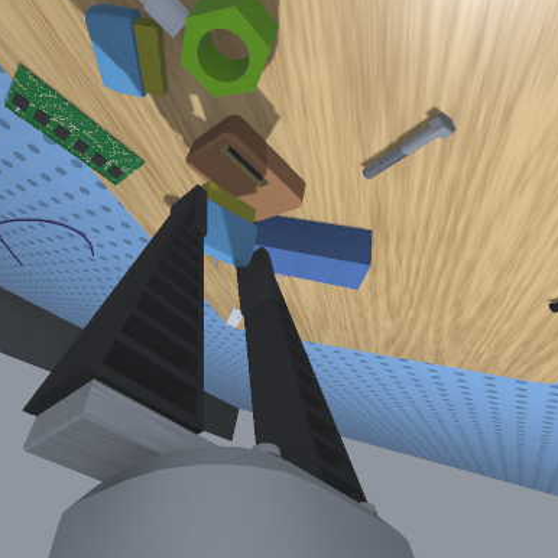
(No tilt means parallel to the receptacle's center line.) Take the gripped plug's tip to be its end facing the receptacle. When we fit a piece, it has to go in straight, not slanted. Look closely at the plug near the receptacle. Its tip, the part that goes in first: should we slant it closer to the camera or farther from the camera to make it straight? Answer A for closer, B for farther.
B
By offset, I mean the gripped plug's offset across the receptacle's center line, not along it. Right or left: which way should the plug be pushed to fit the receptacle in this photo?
It should be pushed to the right.
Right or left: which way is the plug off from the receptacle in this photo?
It's off to the left.
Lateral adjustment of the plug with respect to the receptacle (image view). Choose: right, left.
Right
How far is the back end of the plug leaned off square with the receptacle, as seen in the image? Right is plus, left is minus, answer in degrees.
5°
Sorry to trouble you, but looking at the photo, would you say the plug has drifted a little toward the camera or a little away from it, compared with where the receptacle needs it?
away
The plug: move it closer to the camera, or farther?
Closer
